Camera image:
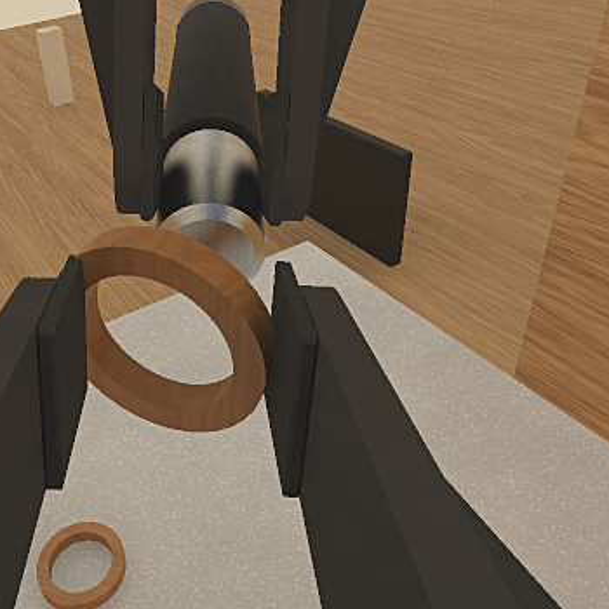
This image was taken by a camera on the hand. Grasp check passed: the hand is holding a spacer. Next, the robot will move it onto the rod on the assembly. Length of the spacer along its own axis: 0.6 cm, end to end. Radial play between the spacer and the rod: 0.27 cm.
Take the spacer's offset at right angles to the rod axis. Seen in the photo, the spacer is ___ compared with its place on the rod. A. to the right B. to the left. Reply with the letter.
B
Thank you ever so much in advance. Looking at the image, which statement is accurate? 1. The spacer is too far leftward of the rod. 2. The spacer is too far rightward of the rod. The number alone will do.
1
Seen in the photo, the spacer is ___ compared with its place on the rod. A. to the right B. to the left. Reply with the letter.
B
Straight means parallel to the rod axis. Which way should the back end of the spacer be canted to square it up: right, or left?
It should be canted right.
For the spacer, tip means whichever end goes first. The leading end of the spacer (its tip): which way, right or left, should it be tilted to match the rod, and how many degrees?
Left, 22°
